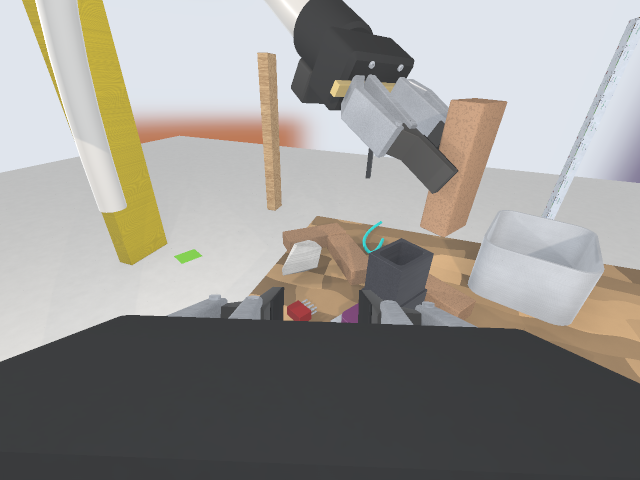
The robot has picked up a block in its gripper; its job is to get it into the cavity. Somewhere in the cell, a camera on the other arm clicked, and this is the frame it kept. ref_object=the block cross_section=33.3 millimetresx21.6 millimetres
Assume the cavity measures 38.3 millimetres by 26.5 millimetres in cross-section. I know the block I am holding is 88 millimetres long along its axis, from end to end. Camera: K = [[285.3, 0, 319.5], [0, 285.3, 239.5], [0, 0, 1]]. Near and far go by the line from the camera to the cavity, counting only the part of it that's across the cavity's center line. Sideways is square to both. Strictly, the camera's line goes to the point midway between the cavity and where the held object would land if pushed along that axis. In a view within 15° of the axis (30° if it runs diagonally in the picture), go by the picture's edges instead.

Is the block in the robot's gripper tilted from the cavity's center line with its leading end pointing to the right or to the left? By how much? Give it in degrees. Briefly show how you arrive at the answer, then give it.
Leading end at (442, 225)
50 mm back along its center line: (461, 161)
If it were straight, that would be at (460, 160)
The difference has a component of 1.4 px to the right
At about 1.58 px/mm, that's 1.4 / 1.58 = 0.9 mm
Its back end leans asin(0.9 / 50) = 1° that way, so its leading end points to the left
=> left, 1°

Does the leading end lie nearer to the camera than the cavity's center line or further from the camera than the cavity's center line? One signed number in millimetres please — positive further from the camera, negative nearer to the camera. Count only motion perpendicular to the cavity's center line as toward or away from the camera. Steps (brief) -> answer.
Leading end at (442, 225), cavity at (401, 252)
Gap along the axis ≈ 40.2 mm
Pushed straight in, it lands at (431, 268)
Its miss has a component of 8.4 px nearer to the camera
Scale that way ≈ 0.58 px/mm
Offset = 8.4 / 0.58 = 14.5 mm
=> -14.5

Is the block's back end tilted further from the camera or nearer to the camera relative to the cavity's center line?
nearer

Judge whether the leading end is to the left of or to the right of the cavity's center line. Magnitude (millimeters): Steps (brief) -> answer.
Leading end at (442, 225), cavity at (401, 252)
Gap along the axis ≈ 40.2 mm
Pushed straight in, it lands at (431, 268)
Its miss has a component of 32.2 px to the right
Scale that way ≈ 1.2 px/mm
Offset = 32.2 / 1.2 = 26.8 mm
=> right, 26.8 mm

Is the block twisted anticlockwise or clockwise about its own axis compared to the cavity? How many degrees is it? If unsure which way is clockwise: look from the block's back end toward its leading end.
0°

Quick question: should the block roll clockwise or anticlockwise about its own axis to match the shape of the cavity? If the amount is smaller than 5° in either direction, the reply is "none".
none
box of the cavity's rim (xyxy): [376, 241, 426, 266]
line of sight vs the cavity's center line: 60°
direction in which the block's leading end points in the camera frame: [-0.03, 0.85, 0.52]
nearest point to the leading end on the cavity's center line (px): (409, 212)
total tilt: 2°
